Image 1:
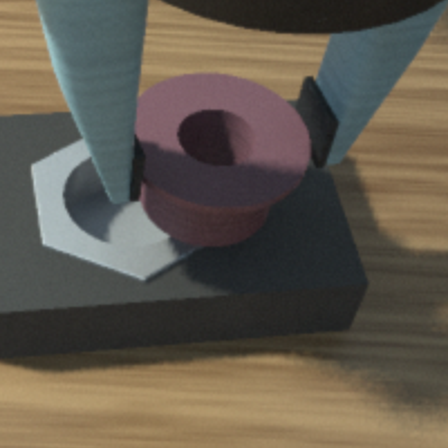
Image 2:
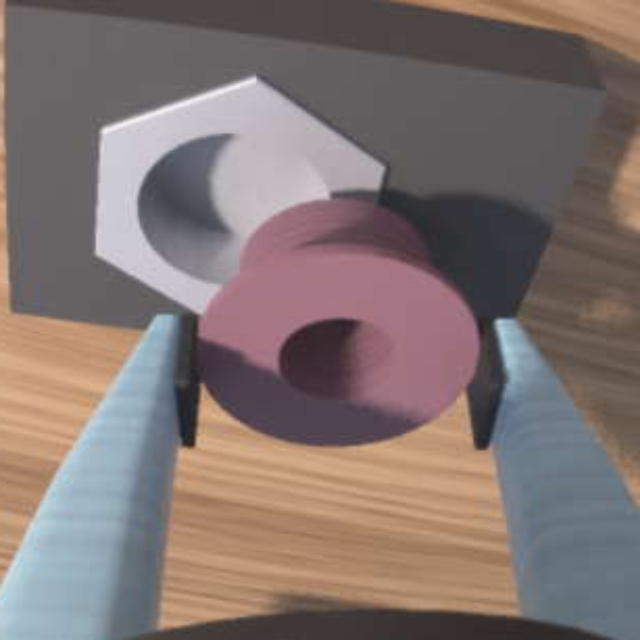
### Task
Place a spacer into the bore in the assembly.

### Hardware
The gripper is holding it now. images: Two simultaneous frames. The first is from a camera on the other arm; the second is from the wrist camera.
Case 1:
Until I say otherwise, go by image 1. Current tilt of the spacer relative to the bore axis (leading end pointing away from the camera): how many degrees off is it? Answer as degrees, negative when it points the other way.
0
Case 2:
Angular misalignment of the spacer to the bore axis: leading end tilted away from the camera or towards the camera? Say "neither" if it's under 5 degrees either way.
neither
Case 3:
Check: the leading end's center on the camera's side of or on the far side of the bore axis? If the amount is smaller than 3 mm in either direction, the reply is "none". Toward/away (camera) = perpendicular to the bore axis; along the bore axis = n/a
none
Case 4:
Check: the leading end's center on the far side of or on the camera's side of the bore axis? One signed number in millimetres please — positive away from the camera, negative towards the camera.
-1
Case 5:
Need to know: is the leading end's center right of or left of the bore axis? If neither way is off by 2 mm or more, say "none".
Right
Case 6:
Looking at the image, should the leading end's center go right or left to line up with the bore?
Left
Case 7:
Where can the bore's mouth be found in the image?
x=127, y=196
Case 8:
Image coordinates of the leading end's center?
x=204, y=196
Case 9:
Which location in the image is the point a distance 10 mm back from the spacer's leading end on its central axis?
x=210, y=166
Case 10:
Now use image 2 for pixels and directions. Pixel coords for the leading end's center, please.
x=334, y=274
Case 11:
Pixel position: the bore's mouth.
x=234, y=214
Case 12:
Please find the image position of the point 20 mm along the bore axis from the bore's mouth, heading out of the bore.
x=227, y=300
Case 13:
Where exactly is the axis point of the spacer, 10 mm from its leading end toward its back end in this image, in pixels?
x=336, y=317
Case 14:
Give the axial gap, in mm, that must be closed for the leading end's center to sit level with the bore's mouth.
5 mm
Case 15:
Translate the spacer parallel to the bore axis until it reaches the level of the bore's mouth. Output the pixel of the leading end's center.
x=333, y=255
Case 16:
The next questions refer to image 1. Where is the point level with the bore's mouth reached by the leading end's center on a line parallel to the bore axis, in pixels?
x=201, y=209
